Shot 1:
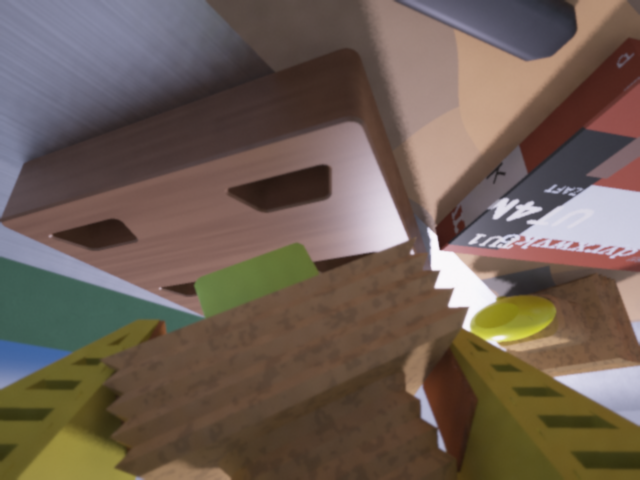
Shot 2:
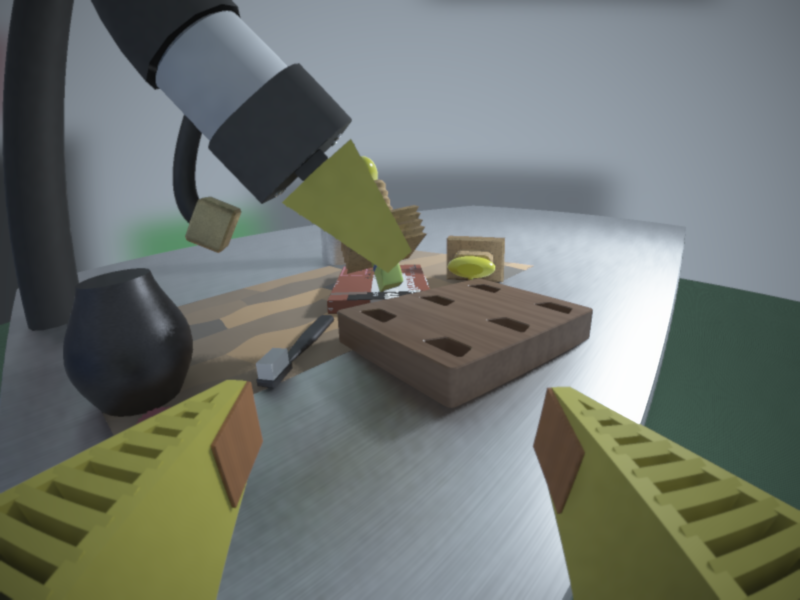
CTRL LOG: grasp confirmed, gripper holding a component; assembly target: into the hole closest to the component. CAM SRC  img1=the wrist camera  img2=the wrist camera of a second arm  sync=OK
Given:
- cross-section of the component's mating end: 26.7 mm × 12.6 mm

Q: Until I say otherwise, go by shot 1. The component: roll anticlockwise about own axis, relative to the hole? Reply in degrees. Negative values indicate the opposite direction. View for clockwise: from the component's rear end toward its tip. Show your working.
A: Across its tip, its midline runs from [202, 291] to [298, 255]
Matched to the hole, that would run from [211, 300] to [294, 245]
So it's rolled about 24° clockwise
Final answer: -24
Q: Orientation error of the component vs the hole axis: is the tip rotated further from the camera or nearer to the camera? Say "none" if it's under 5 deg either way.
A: Further
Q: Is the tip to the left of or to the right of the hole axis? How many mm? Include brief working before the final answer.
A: Tip at [252, 273], hole at [285, 192]
Gap along the axis ≈ 19.1 mm
Pushed straight in, it lands at [257, 206]
Its miss has a component of 27.0 px to the left
Scale that way ≈ 3.91 px/mm
Offset = 27.0 / 3.91 = 6.9 mm
Final answer: Left, 6.9 mm
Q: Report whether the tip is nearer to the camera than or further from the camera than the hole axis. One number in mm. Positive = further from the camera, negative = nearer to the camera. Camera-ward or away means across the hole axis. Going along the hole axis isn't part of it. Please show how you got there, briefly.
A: Shot 1: tip at [252, 273], hole at [285, 192]
Shot 2: tip at [391, 286], hole at [379, 314]
Let g be the gap along the axis, d the offset away from shot 1's camera, and s the offset to the right in shot 1
s ≈ -6.9 mm
In shot 1 it looks 19.7 mm out along the axis: 0.83 g + 0.56 d + 0.02 s = 19.7
In shot 2 it looks 7.8 mm across the axis (right is positive): 1.0 d - 0.07 s = 7.8
Solving: g = 19.0 mm, d = 7.3 mm
Final answer: +7.3
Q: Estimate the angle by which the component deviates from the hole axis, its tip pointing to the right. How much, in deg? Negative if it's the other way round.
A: -23
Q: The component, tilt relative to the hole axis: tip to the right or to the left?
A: Left
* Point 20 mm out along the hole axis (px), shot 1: [282, 265]
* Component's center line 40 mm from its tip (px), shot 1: [323, 438]
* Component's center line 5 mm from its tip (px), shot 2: [389, 278]
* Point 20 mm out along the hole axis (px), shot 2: [378, 282]
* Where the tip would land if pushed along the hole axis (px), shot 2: [392, 317]
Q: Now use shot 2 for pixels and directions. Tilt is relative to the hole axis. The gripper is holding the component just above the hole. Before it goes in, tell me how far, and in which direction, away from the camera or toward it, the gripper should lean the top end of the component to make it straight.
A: 23 degrees, toward the camera
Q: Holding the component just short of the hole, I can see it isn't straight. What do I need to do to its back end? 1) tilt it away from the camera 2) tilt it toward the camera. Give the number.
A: 2
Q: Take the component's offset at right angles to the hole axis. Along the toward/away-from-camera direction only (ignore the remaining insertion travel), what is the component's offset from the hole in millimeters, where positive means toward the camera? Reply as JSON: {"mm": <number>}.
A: {"mm": 6.3}
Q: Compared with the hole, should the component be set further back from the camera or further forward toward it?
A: Further back
